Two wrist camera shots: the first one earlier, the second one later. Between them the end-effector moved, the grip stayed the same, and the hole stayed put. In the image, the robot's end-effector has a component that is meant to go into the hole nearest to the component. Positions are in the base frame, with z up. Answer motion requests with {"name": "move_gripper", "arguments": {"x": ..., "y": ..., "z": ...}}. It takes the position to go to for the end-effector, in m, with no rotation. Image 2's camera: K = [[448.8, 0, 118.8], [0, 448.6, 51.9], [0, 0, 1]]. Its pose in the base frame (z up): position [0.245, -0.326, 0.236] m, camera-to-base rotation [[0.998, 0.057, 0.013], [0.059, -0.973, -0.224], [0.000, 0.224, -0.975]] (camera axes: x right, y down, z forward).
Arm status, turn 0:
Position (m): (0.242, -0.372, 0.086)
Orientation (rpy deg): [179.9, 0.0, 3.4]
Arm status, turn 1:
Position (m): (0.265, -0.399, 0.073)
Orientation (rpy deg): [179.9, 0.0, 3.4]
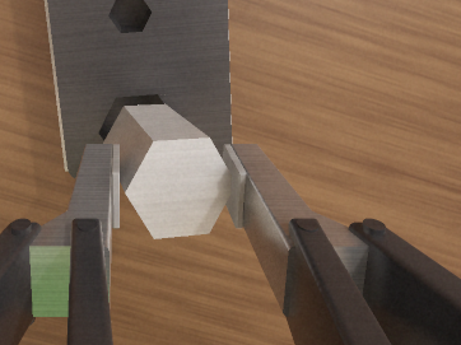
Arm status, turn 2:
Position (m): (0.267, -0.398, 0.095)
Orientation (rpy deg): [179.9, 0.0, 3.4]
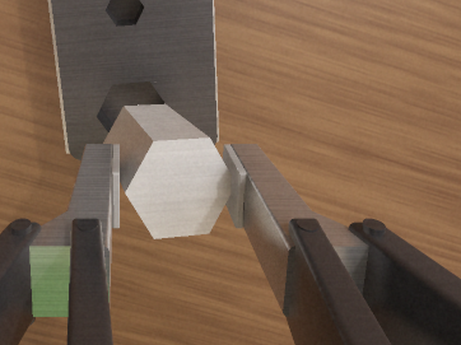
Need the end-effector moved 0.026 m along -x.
{"name": "move_gripper", "arguments": {"x": 0.241, "y": -0.398, "z": 0.095}}

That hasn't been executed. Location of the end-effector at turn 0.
(0.242, -0.372, 0.086)
